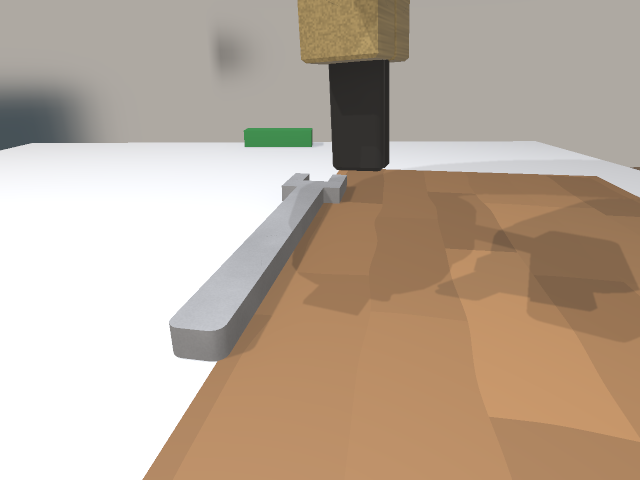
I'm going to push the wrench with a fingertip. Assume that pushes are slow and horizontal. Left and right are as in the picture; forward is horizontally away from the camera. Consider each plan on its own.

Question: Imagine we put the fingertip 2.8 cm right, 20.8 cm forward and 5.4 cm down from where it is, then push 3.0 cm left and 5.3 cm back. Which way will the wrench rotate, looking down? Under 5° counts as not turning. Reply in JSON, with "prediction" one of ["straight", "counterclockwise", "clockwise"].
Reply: {"prediction": "straight"}

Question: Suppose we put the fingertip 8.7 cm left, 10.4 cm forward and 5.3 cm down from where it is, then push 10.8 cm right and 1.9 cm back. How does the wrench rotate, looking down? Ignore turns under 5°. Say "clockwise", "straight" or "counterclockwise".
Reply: counterclockwise

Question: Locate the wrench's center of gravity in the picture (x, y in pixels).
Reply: (290, 220)
